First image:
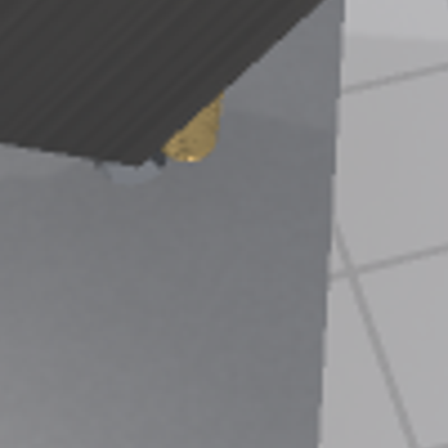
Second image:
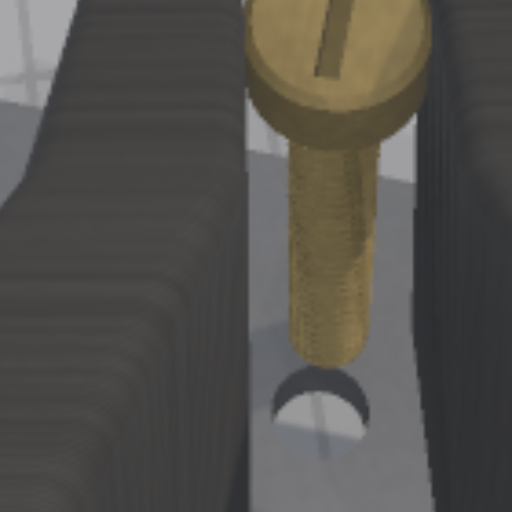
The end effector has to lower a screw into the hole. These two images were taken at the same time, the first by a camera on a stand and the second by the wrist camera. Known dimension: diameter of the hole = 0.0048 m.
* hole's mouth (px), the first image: [129, 152]
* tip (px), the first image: [186, 137]
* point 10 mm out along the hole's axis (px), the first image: [132, 60]
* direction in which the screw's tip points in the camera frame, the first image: [-0.11, 0.72, 0.68]
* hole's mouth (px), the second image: [320, 412]
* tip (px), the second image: [328, 332]
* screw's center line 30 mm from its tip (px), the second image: [336, 32]
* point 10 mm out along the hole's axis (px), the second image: [325, 340]
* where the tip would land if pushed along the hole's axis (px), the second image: [327, 344]
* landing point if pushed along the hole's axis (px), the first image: [185, 151]
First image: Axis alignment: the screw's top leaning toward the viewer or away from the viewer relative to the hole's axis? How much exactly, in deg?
Can't tell exactly from this view: probably between 17 degrees toward and 13 degrees away. A closer look or another angle would help.
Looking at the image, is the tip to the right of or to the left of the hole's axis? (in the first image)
right
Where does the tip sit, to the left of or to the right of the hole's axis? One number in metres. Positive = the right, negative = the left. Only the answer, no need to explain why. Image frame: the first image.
0.0035
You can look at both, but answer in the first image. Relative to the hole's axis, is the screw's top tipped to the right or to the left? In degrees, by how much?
Hard to tell from this view: probably between 8 degrees left and 22 degrees right. I'd look again from closer, or from another side.
